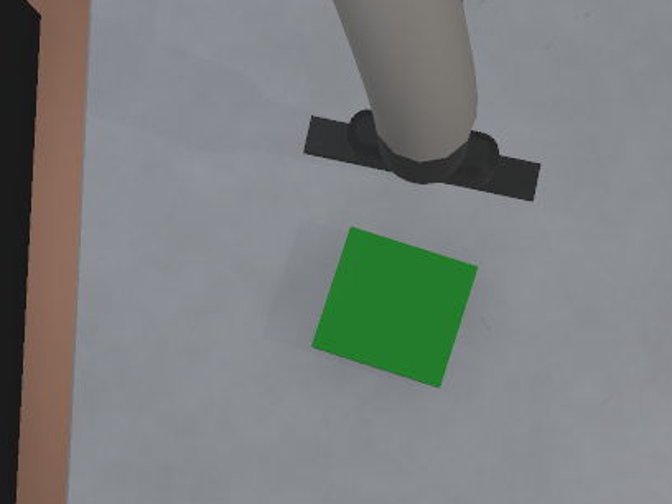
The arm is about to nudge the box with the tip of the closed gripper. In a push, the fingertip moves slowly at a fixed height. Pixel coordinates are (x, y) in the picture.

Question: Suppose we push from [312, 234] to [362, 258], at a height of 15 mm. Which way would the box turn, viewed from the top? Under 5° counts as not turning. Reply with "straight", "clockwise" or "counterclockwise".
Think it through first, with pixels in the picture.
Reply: In the picture, it goes mostly right.
The center of mass is at [395, 308].
The push's line passes above the center of mass.
Pushing right, above the center of mass, turns it clockwise.
Answer: clockwise
